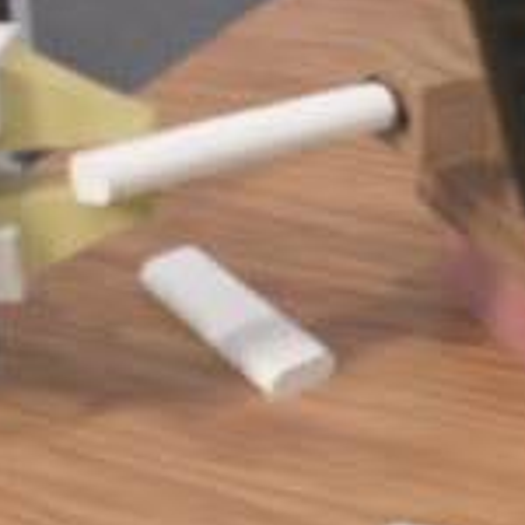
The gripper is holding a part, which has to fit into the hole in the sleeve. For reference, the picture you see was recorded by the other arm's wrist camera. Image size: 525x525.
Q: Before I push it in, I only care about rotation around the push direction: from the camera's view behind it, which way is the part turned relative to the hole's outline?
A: Counterclockwise

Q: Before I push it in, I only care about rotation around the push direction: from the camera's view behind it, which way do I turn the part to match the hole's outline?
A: Clockwise

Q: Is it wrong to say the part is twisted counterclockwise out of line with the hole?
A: No

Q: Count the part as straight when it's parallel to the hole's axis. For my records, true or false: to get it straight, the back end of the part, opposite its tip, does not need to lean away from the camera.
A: False

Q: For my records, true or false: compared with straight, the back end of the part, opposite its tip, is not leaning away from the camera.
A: True

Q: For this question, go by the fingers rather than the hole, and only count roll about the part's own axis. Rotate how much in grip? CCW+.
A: -22°

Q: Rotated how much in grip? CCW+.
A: +22°

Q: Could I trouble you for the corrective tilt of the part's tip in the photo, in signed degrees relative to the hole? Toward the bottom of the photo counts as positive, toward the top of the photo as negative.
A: +2°

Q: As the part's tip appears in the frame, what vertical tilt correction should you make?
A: Tip tilted down

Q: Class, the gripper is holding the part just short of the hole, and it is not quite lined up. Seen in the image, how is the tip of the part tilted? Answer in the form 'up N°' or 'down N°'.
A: up 2°
